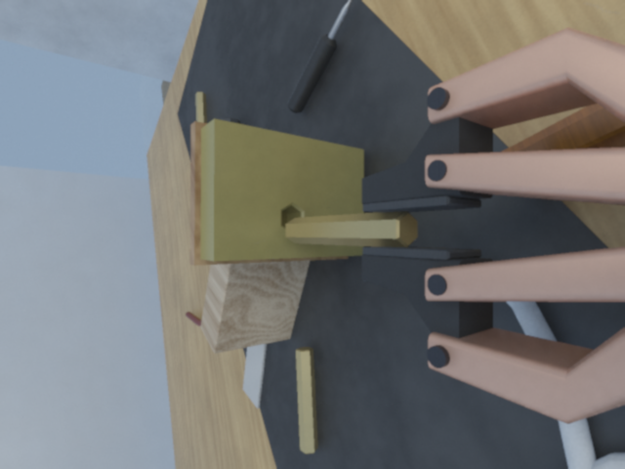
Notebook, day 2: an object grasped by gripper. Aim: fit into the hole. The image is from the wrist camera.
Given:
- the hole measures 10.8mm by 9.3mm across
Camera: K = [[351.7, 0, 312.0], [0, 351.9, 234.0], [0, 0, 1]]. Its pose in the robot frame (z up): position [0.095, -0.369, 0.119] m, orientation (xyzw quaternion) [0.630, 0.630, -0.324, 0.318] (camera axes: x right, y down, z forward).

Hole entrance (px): (292, 218)
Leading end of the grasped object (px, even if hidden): (294, 230)
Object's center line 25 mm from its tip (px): (335, 230)
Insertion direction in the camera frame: [-0.59, 0.00, 0.81]
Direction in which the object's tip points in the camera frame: [-0.59, 0.00, 0.81]
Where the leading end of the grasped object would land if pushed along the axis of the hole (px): (289, 230)
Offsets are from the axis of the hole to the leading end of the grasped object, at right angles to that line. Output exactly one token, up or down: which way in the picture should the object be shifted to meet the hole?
up
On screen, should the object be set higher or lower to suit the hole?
higher
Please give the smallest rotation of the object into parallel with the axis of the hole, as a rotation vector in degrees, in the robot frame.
[0, 0, 0]
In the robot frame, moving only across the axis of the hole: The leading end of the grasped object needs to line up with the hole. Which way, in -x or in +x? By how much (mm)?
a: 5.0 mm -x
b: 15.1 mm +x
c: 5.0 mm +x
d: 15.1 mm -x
a
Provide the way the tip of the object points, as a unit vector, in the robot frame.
[-0.01, -1.00, 0.00]
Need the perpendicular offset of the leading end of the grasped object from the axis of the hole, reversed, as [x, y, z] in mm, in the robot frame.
[-5.0, 0.0, -1.5]
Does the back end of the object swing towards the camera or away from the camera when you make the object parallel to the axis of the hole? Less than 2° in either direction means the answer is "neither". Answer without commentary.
neither
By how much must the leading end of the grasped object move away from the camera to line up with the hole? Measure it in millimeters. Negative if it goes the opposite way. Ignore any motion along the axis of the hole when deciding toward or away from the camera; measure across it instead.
1.9
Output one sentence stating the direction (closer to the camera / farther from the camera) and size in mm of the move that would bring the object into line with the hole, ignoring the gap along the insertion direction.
Move it 1.9 mm farther from the camera.
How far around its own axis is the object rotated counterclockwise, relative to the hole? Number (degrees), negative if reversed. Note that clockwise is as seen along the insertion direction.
0
